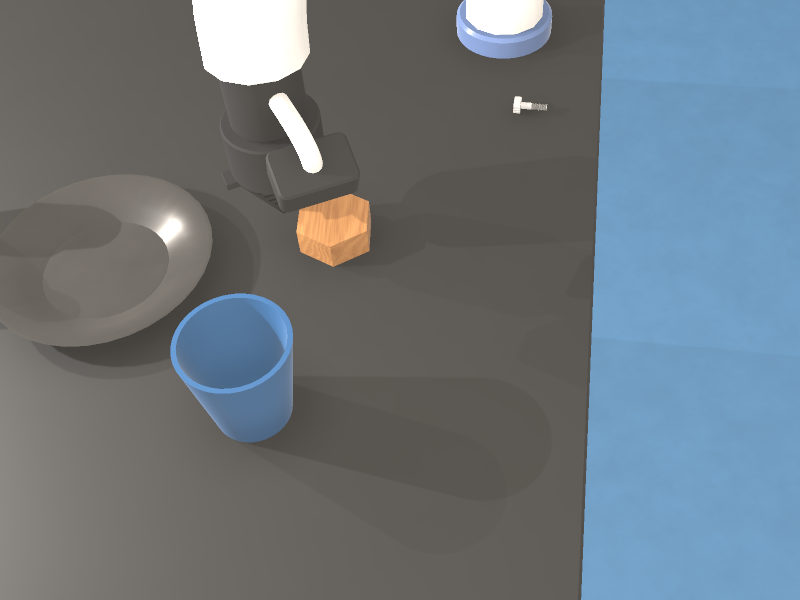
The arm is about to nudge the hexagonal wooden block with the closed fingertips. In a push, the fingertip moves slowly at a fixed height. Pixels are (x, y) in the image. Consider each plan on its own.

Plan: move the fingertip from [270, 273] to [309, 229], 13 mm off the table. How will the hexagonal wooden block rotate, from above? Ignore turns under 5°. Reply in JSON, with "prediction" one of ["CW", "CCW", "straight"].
{"prediction": "CW"}

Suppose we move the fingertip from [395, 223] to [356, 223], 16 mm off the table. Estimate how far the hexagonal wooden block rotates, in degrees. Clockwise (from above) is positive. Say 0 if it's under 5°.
0

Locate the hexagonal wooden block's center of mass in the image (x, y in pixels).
[334, 226]
